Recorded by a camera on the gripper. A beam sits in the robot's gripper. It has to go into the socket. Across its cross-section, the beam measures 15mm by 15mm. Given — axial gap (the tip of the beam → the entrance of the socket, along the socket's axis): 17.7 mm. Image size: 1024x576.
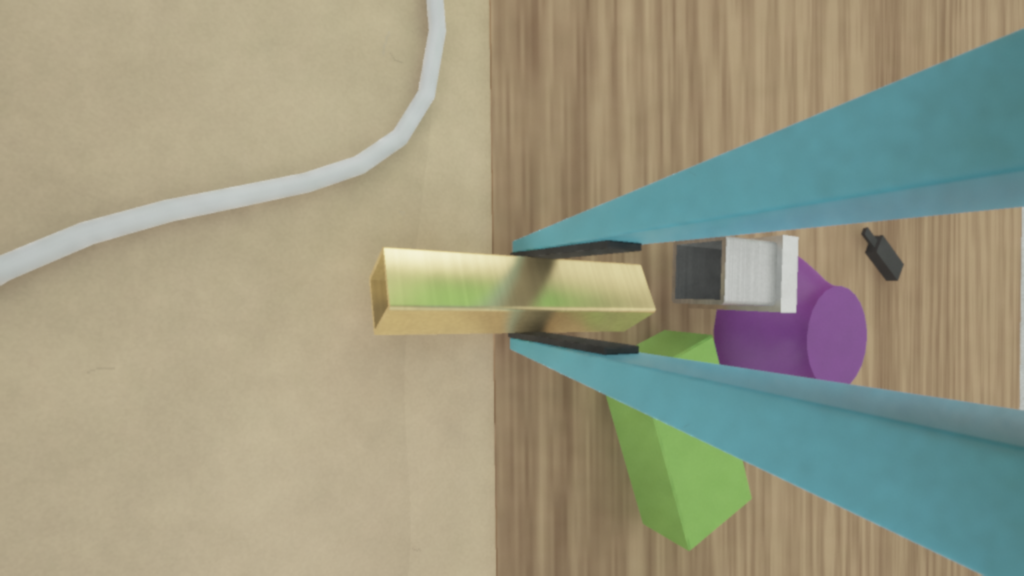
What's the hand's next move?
Twist the beam 27° clockwise, as seen from its back end. Shift the beam 8.9 mm toward the top of the picture and 7.6 mm toward the viewer. Then slide it straight in.
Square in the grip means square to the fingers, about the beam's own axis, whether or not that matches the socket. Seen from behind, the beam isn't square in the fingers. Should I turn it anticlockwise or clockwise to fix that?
clockwise
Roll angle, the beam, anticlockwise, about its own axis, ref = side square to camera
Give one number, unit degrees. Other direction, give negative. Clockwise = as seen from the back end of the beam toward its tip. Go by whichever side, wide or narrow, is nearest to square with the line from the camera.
27
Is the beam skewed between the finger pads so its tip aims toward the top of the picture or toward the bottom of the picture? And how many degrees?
0°
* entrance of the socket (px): [697, 270]
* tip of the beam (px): [631, 298]
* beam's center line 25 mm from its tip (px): [558, 296]
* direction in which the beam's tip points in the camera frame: [0.88, 0.02, 0.47]
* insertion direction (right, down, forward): [0.88, 0.03, 0.47]
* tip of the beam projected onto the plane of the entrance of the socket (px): [675, 299]
